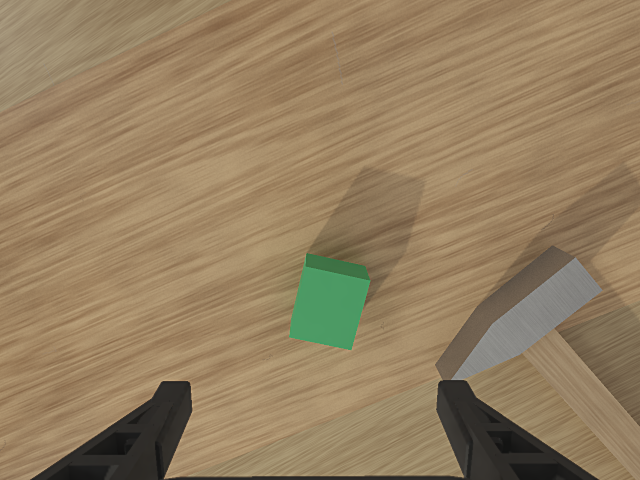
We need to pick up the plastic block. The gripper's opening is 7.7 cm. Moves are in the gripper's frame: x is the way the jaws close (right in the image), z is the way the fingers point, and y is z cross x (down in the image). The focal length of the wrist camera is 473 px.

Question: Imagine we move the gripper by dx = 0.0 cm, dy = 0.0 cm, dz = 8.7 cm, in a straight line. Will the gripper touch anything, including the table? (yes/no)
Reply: no

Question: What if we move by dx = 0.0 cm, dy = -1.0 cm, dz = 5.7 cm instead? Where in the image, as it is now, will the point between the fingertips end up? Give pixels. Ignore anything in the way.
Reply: [314, 299]

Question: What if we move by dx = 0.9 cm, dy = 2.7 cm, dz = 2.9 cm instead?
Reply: [336, 415]
